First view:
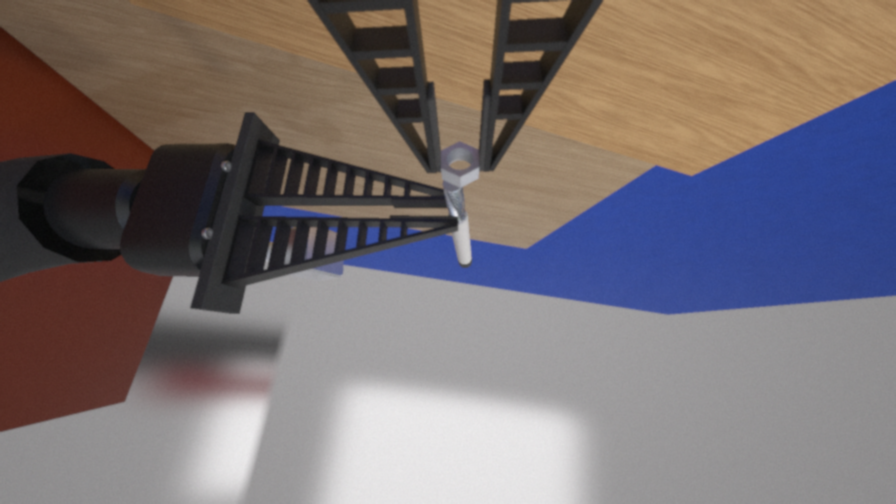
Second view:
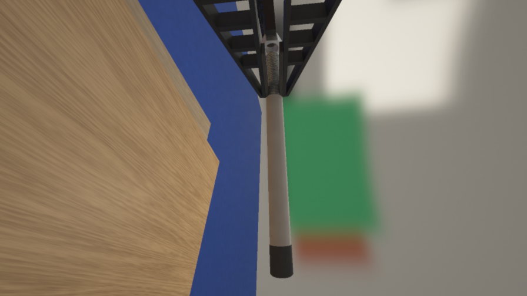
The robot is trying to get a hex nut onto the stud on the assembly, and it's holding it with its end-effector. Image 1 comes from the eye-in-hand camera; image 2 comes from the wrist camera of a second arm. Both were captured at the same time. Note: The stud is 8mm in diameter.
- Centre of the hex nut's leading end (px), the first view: (460, 170)
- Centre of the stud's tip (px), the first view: (452, 183)
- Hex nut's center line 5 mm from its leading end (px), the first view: (459, 162)
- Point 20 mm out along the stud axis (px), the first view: (447, 153)
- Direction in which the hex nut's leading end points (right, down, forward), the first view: [0.05, 0.36, 0.93]
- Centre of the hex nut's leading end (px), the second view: (271, 48)
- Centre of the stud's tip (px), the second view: (272, 55)
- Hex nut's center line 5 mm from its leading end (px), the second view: (271, 43)
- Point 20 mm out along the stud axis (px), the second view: (271, 32)
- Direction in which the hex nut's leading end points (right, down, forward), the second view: [0.08, 0.93, -0.37]
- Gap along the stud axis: 9.0 mm
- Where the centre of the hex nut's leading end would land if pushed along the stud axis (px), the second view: (272, 59)
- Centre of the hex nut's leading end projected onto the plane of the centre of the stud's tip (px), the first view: (461, 183)

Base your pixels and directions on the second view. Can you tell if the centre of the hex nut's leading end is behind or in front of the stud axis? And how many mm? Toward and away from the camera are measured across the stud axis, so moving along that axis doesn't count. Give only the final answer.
3.5 mm behind
